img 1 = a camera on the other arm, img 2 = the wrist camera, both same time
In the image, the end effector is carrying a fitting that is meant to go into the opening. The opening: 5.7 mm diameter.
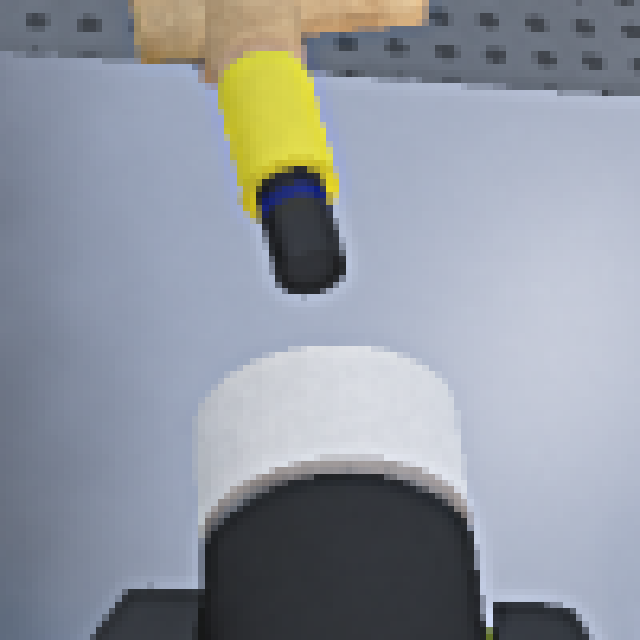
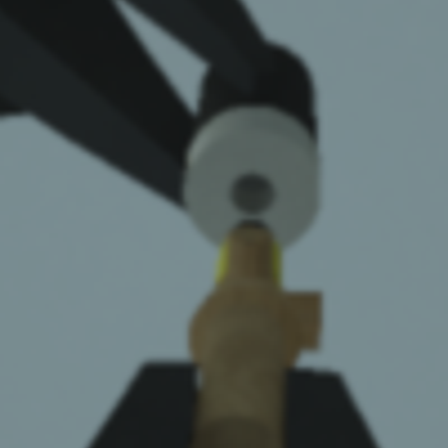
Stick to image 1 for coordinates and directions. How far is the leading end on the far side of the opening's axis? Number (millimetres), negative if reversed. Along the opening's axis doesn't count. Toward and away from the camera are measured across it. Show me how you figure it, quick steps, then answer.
Image 1: leading end at [311, 273], opening at [325, 425]
Image 2: leading end at [251, 238], opening at [252, 194]
Let g be the gap along the axis, d the offset away from image 1's camera, and s the offset to the right in image 1
s ≈ 0.0 mm
In image 1 it looks 10.8 mm out along the axis: 0.81 g - 0.59 d = 10.8
In image 2 it looks 0.2 mm across the axis (right is positive): 0.99 d - 0.13 s = 0.2
Solving: g = 13.5 mm, d = 0.2 mm
Final answer: 0.2

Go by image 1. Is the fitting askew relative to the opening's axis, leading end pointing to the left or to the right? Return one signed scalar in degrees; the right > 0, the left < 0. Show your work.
Leading end at [311, 273]
20 mm back along its center line: [259, 71]
If it were straight, that would be at [292, 71]
The difference has a component of 32.9 px to the left
At about 13.23 px/mm, that's 32.9 / 13.23 = 2.5 mm
Its tail end leans asin(2.5 / 20) = 7° that way, so its leading end points to the right
Final answer: 7
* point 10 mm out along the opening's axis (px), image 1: [314, 309]
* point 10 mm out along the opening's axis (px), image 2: [250, 226]
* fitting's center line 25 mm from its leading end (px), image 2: [246, 311]
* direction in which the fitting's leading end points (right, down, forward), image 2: [0.07, -0.29, 0.96]
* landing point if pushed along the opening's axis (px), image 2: [253, 194]
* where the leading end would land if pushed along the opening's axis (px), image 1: [326, 427]
